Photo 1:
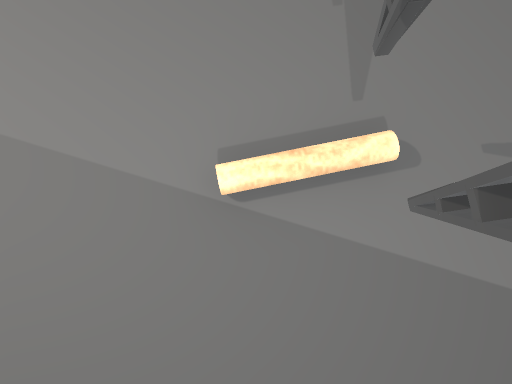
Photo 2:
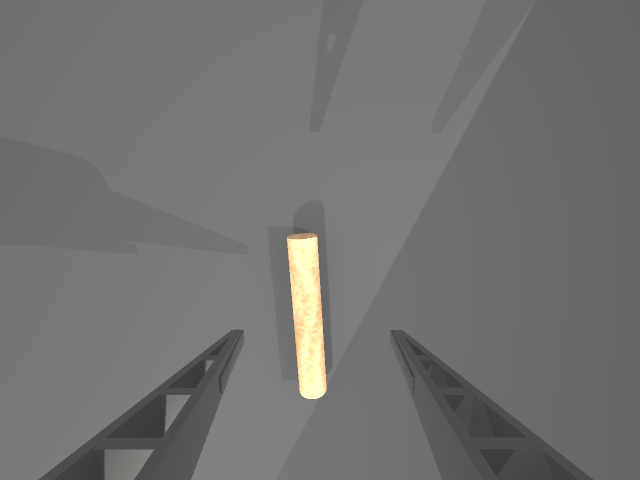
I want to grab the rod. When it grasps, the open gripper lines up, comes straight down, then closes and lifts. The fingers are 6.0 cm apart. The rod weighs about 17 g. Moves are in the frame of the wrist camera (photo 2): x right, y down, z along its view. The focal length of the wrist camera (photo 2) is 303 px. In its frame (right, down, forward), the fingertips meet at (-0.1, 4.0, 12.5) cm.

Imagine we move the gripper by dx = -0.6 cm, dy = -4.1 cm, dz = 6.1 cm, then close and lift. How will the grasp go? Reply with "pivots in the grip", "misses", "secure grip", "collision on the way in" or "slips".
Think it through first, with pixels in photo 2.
Open fingertips: (259, 236) and (357, 237)
Their height above the table: 0.8 cm
Way in: clear.
The fingers overlap it by 1.0 cm from their tips.
Width at the pads: 1.8 cm
Once gripped, the pads press on it head-on.
Weight: about 17 g
Center of mass: (307, 317), 5.3 cm horizontally from the middle of where it's gripped
The pads can hold that.
Answer: secure grip

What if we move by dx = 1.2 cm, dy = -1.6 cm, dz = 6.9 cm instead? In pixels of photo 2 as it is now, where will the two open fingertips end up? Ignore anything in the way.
(289, 277) and (383, 277)

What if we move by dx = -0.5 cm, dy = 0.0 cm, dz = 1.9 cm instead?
(244, 323) and (370, 323)

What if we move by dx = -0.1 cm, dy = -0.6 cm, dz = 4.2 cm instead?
(260, 301) and (369, 302)

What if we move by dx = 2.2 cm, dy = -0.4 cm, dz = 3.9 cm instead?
(302, 304) and (413, 305)
